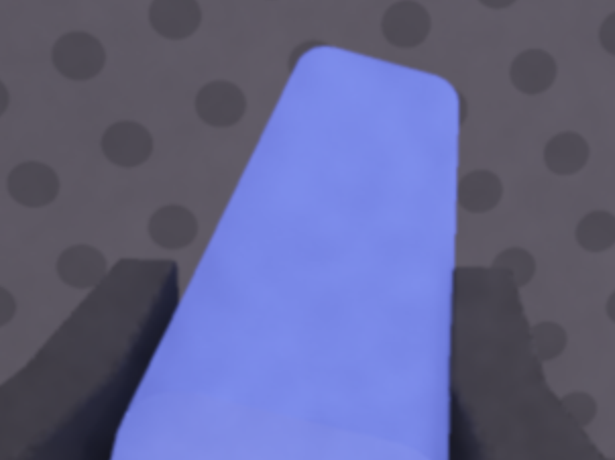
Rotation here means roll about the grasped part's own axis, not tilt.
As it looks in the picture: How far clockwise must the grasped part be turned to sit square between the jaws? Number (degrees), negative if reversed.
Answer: -15

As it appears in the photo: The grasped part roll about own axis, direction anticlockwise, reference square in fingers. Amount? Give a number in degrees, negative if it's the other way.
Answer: -15
